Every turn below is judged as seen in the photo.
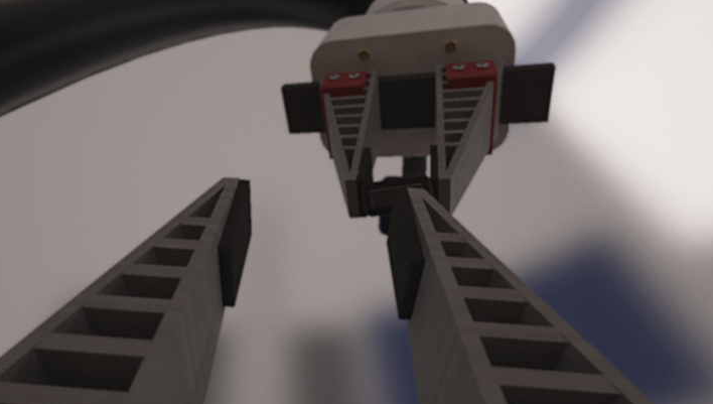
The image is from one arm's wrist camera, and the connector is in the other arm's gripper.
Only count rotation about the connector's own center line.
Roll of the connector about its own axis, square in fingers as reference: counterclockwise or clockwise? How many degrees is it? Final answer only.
Counterclockwise, 8°

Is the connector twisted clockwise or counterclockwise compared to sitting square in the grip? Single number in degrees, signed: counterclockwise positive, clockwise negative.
8
